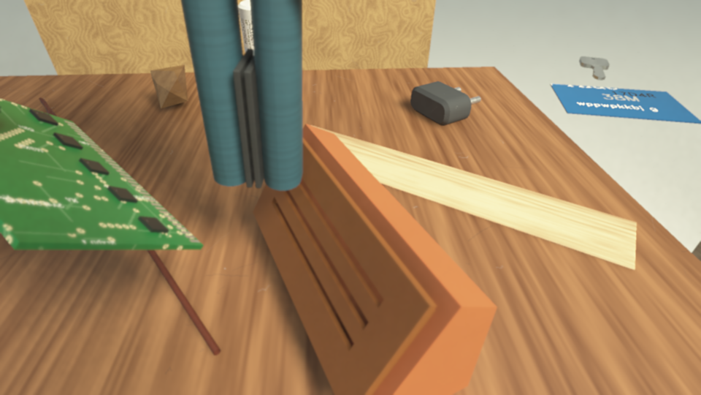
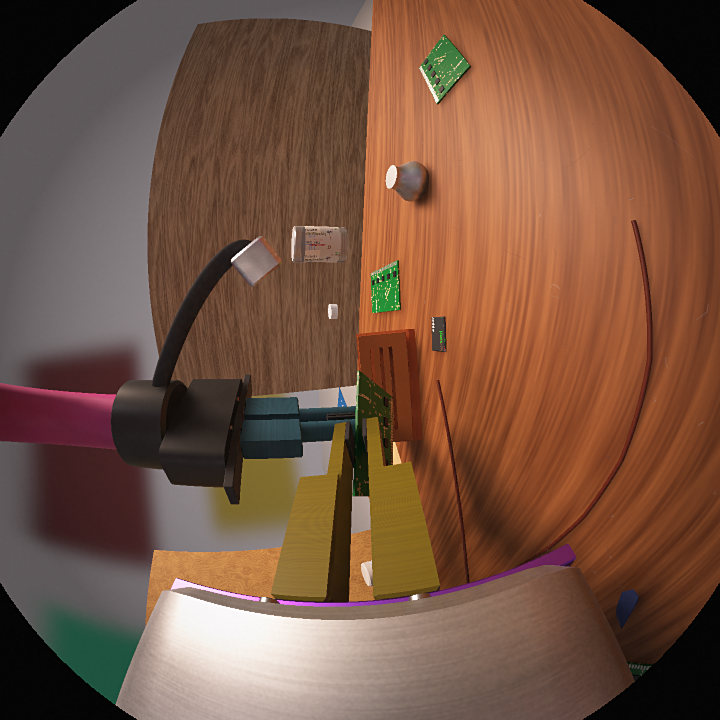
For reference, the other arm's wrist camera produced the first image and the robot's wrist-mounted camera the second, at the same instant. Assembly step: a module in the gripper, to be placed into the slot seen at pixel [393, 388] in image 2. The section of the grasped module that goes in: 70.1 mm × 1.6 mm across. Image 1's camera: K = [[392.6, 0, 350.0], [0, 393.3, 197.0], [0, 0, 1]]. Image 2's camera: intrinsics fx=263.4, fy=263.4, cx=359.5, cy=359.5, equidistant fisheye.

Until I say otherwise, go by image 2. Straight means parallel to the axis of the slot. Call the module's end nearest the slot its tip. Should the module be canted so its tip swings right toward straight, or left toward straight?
Left
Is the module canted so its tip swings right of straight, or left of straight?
Right
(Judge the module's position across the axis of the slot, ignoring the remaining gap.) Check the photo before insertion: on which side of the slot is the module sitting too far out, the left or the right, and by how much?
The right, 3.9 mm
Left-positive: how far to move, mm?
3.9 mm
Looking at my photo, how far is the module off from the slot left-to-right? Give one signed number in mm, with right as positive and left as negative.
+3.9 mm
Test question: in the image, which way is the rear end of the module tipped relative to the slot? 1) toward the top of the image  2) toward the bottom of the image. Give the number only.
1
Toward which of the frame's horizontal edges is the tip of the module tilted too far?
Toward the bottom edge
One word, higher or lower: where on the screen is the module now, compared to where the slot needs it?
lower
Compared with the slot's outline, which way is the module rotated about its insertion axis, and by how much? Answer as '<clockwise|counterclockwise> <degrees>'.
counterclockwise 5
